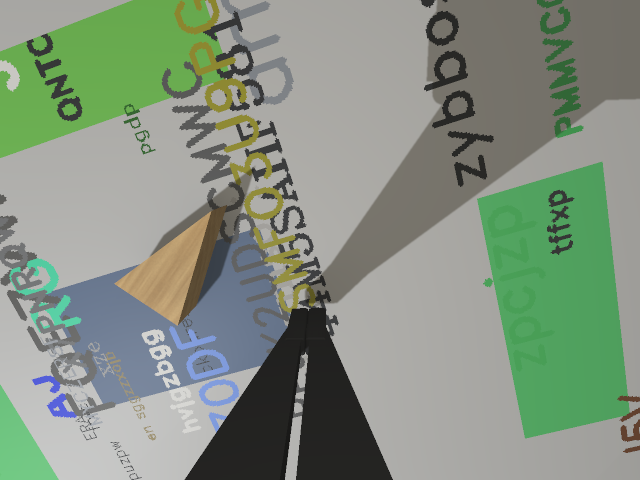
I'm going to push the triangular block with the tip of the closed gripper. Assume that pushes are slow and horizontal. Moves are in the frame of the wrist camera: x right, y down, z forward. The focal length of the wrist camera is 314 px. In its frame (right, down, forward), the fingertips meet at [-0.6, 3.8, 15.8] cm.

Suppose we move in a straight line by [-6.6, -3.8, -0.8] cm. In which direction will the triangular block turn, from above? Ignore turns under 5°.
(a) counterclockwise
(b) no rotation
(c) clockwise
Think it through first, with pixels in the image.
The push goes from [308, 315] to [170, 240].
In the image, it goes mostly left.
The center of mass is at [178, 267].
The push's line passes above the center of mass.
Pushing left, above the center of mass, turns it counterclockwise.
Answer: a
